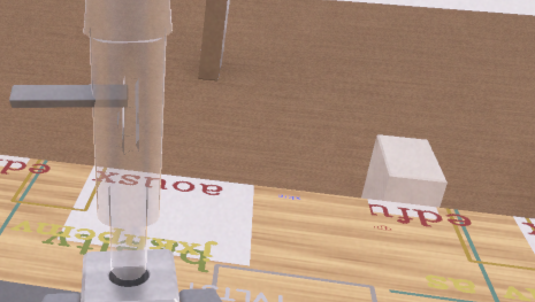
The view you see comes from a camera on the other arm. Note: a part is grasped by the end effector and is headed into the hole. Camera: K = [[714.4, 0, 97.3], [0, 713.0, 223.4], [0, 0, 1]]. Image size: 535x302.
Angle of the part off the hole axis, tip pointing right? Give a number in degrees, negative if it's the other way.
-1
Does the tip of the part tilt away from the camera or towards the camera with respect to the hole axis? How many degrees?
Away, 12°
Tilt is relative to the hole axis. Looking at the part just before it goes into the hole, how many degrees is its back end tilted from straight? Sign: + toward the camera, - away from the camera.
+12°
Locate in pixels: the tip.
[128, 268]
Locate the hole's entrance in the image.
[128, 274]
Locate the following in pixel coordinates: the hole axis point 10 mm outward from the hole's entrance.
[125, 187]
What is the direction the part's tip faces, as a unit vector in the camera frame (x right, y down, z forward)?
[0.03, 0.73, 0.68]
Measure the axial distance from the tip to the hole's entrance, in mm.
1 mm
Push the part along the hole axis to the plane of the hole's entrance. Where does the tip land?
[128, 273]
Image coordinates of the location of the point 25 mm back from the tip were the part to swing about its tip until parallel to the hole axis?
[118, 20]
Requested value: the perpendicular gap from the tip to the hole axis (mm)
0 mm
